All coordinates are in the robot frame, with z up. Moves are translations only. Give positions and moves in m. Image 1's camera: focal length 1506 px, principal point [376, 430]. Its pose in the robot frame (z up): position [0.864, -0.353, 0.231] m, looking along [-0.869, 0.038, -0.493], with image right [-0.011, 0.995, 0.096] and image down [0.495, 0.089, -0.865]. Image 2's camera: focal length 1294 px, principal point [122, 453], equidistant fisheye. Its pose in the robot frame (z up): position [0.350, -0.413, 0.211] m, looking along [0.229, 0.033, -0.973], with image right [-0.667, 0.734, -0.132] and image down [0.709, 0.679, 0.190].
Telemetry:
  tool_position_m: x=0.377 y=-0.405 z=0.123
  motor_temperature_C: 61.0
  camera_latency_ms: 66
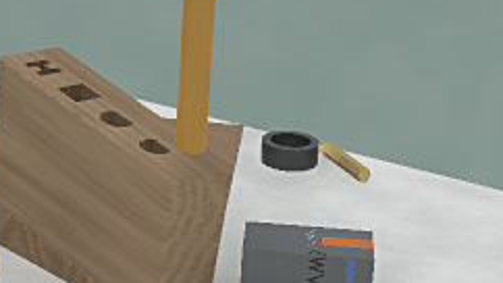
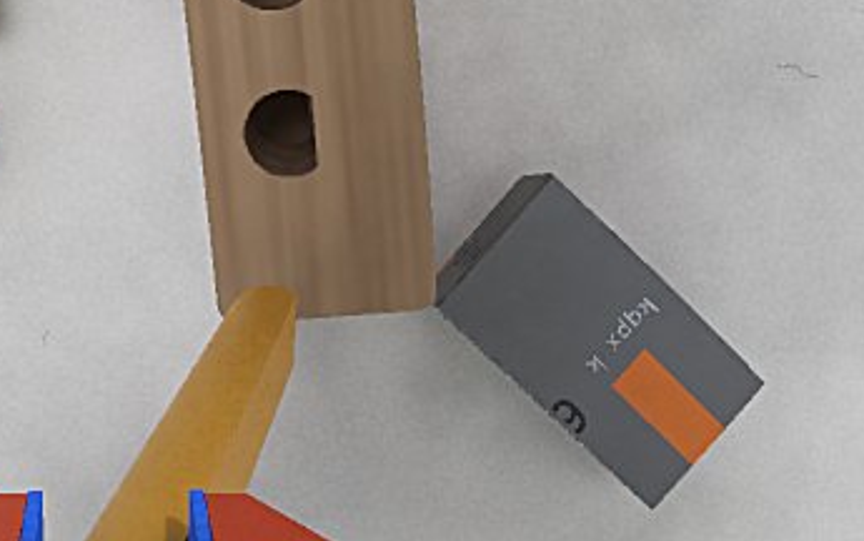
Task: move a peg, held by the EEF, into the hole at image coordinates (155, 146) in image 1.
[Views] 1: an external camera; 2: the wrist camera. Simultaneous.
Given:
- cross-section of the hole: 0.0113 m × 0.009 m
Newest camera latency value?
66 ms

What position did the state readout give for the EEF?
x=0.377 y=-0.405 z=0.123
